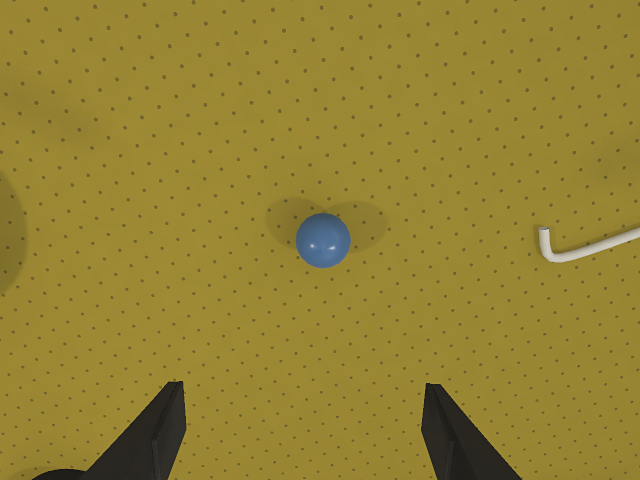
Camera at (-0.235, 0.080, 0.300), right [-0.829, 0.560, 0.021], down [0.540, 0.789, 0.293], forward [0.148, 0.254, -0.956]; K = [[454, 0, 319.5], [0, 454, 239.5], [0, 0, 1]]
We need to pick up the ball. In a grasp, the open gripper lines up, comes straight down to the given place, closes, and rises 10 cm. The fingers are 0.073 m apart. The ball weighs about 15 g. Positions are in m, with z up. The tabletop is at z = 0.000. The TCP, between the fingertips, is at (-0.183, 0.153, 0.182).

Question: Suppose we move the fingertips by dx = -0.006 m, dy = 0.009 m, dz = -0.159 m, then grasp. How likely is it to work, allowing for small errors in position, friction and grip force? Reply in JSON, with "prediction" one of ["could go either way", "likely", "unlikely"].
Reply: {"prediction": "could go either way"}
